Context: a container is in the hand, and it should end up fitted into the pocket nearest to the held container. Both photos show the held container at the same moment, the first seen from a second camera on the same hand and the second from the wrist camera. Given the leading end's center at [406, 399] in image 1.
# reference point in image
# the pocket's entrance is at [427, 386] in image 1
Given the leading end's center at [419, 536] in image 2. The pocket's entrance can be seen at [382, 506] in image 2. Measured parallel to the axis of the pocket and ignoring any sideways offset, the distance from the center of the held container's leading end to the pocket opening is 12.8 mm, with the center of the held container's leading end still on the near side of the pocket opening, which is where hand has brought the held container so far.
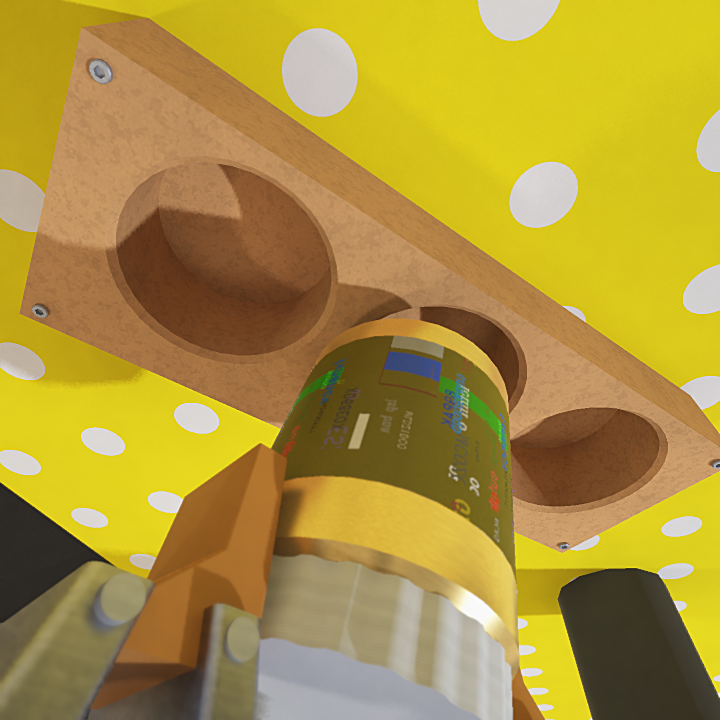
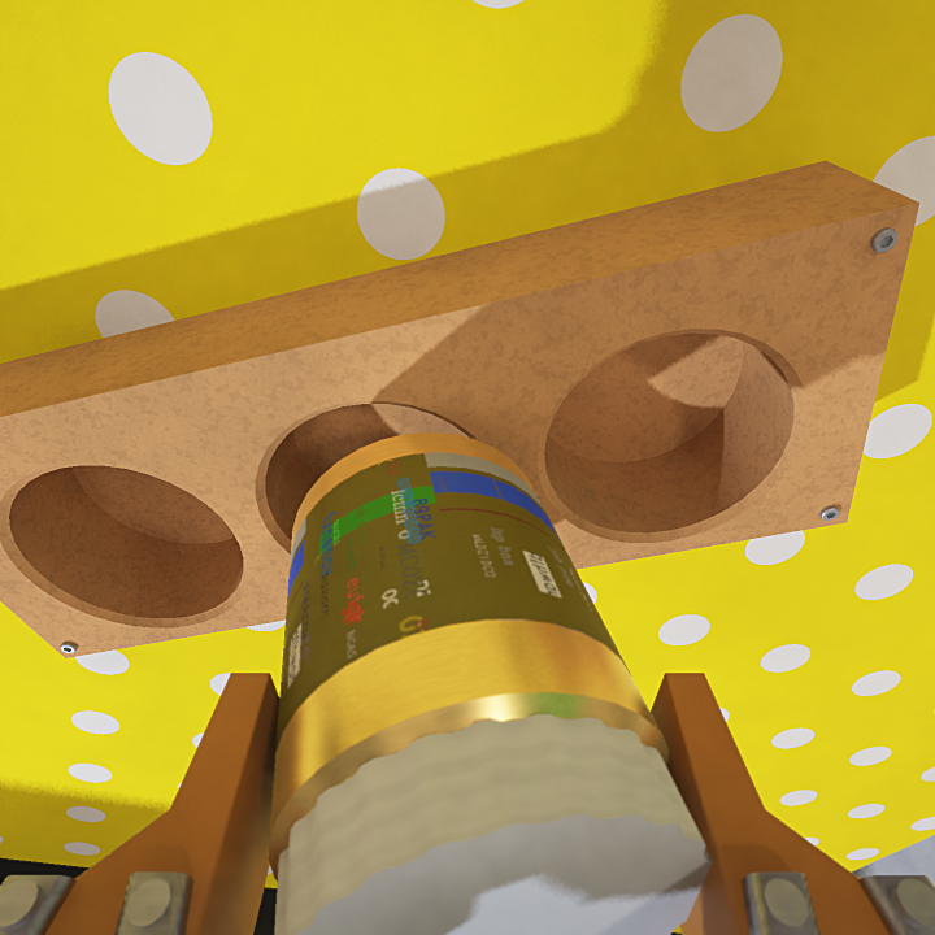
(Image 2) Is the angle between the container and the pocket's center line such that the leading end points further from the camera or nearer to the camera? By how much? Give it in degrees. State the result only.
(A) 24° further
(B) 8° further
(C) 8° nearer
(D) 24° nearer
B
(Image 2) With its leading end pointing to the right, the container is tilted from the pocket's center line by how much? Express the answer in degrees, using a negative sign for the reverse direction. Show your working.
Leading end at [419, 536]
50 mm back along its center line: [458, 719]
If it were straight, that would be at [408, 742]
The difference has a component of 45.5 px to the right
At about 5.82 px/mm, that's 45.5 / 5.82 = 7.8 mm
Its back end leans asin(7.8 / 50) = 9° that way, so its leading end points to the left
Final answer: -9
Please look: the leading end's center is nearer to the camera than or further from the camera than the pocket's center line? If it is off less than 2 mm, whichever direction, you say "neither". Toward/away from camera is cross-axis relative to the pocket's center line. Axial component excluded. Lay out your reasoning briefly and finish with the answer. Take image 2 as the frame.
Image 2: leading end at [419, 536], pocket at [382, 506]
Image 1: leading end at [406, 399], pocket at [427, 386]
Let g be the gap along the axis, d the offset away from image 2's camera, and s the offset to the right in image 2
s ≈ 9.7 mm
In image 2 it looks 6.1 mm out along the axis: 0.68 g + 0.74 d - 0.03 s = 6.1
In image 1 it looks 3.2 mm out along the axis: 0.68 g - 0.31 d - 0.66 s = 3.2
Solving: g = 12.7 mm, d = -3.1 mm
Final answer: Nearer
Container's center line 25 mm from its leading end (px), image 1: [392, 461]
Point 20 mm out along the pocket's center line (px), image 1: [433, 431]
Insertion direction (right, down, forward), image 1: [0.03, -0.63, 0.78]
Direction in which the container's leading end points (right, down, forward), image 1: [0.23, -0.57, 0.79]
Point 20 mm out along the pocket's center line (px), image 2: [375, 564]
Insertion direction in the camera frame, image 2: [-0.03, -0.62, 0.78]
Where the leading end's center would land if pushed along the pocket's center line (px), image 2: [421, 500]
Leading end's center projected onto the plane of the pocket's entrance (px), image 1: [404, 371]
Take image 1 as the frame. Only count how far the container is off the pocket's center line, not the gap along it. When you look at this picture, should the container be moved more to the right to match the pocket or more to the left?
right
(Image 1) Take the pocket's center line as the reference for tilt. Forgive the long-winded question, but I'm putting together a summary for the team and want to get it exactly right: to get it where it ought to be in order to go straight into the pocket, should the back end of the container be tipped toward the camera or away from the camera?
Away
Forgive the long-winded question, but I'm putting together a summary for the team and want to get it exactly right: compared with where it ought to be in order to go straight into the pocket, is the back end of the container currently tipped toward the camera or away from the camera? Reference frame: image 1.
Toward
